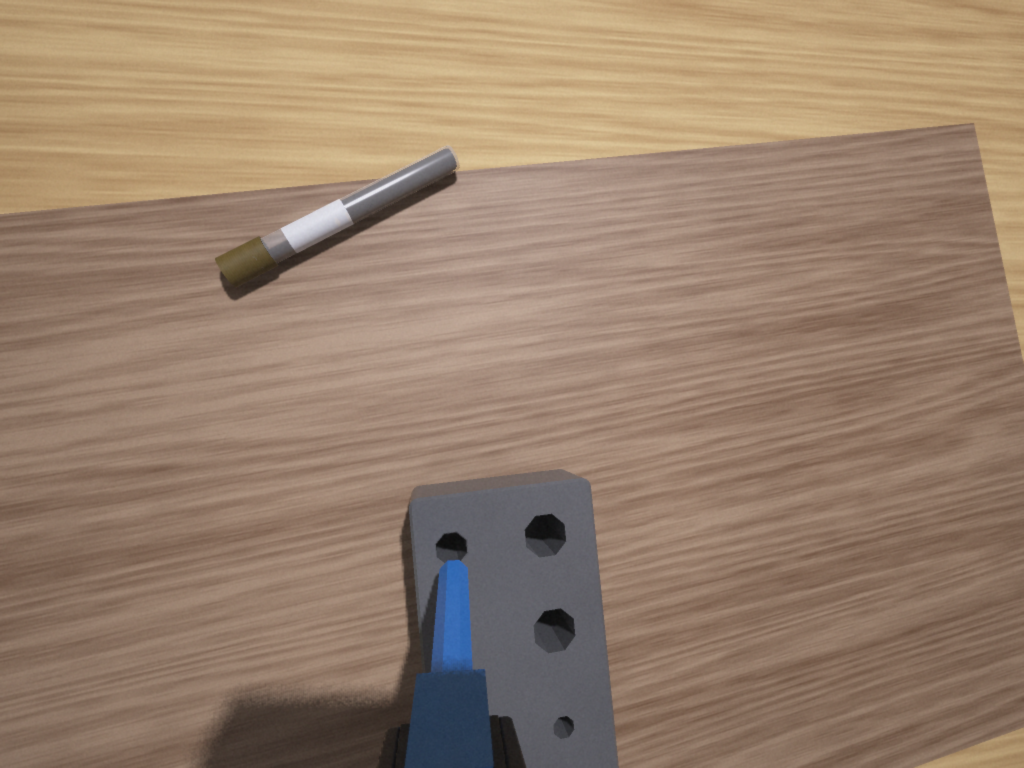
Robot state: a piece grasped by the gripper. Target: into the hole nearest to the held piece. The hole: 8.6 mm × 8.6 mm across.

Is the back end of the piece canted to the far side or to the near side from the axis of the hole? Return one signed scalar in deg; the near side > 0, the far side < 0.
-6
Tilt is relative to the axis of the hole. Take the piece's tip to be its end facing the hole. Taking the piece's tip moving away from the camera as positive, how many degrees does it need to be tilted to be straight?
6°
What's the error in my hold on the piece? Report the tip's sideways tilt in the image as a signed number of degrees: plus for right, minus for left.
4°
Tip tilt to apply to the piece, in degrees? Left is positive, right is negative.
+4°
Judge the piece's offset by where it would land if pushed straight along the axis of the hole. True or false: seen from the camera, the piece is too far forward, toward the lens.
False
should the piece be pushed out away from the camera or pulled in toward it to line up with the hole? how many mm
pulled in toward the camera, 4.6 mm
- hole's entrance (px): (451, 548)
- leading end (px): (453, 574)
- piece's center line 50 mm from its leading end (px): (451, 703)
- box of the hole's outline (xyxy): [435, 532, 467, 564]
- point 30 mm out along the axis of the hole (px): (458, 584)
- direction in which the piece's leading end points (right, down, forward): [-0.11, -0.06, 0.99]
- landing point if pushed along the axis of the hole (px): (452, 565)
